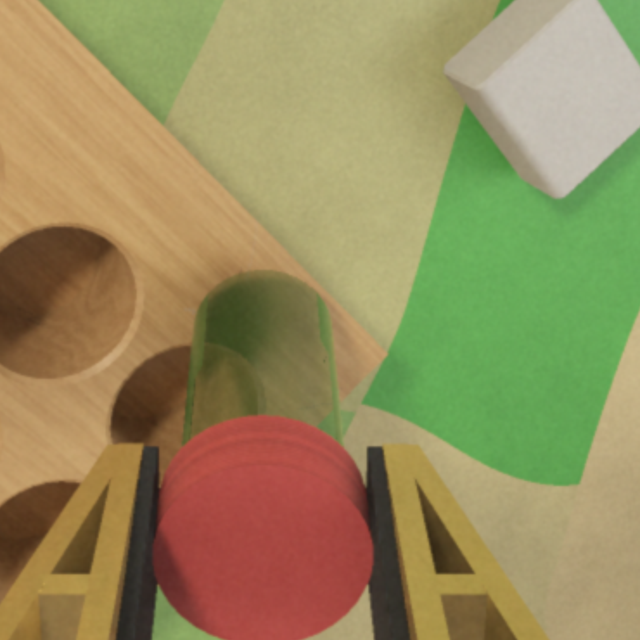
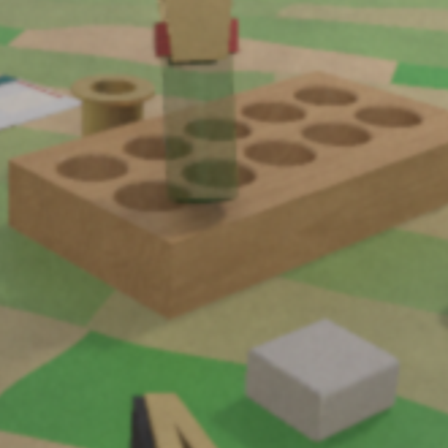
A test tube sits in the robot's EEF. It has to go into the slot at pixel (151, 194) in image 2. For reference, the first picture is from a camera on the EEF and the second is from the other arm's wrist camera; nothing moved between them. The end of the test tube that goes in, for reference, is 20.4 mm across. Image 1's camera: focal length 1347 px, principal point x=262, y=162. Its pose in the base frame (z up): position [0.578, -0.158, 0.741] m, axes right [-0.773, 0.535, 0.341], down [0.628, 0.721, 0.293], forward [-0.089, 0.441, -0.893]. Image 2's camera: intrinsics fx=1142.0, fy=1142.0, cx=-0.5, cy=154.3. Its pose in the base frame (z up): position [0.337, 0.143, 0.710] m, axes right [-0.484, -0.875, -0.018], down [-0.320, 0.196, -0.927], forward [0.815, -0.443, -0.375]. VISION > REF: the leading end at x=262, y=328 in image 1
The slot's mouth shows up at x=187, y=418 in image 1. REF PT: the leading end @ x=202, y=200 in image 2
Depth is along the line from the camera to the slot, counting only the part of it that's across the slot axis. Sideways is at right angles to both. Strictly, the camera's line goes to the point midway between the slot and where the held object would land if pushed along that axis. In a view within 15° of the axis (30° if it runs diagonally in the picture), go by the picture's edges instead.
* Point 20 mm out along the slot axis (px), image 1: x=229, y=486
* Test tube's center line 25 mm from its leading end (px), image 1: x=262, y=422
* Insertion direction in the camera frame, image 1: [-0.34, -0.29, 0.89]
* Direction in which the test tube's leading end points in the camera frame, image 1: [0.00, -0.37, 0.93]
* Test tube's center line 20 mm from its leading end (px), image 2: x=199, y=132
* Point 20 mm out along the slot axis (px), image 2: x=153, y=133
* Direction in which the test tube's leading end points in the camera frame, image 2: [0.05, 1.00, 0.03]
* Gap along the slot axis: 0.0033 m
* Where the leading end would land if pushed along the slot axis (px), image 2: x=202, y=211
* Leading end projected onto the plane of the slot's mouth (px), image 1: x=255, y=319
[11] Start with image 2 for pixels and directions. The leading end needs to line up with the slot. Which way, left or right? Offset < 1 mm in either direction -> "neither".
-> Left
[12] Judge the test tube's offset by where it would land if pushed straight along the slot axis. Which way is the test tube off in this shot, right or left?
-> It's off to the right.
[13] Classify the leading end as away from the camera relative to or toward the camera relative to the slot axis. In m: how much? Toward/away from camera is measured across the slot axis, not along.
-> 0.0100 m toward
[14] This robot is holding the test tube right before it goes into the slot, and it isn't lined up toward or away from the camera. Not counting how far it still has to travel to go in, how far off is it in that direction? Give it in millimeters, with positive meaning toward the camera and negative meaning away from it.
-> +10.0 mm
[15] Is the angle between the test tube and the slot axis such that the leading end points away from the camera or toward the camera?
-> Toward
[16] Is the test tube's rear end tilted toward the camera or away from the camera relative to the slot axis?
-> Away
